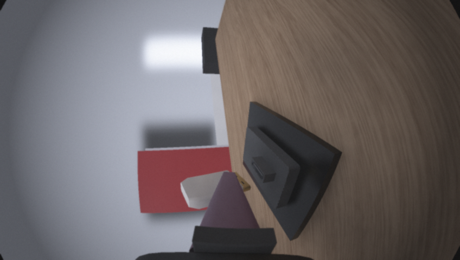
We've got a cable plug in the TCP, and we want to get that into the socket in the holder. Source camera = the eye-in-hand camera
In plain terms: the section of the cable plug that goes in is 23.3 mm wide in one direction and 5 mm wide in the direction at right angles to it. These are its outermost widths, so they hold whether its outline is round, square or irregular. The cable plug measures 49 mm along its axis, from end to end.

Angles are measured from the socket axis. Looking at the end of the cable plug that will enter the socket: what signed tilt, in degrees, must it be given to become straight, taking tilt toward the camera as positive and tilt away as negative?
13°

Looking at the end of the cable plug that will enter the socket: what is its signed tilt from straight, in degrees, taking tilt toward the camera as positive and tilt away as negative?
-13°

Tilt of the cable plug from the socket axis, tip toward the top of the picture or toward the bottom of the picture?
up

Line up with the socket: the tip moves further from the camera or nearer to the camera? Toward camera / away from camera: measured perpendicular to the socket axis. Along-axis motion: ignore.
nearer

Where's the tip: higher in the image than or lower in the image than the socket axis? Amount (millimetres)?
lower, 7.5 mm

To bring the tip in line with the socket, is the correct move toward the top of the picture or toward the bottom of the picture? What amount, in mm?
up, 7.5 mm

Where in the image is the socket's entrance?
(257, 169)

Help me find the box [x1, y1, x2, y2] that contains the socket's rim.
[251, 159, 263, 180]

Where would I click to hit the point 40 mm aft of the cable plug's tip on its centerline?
(196, 192)

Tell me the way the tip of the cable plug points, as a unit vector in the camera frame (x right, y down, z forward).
[0.87, -0.08, 0.49]

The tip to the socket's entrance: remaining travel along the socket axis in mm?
12.4 mm
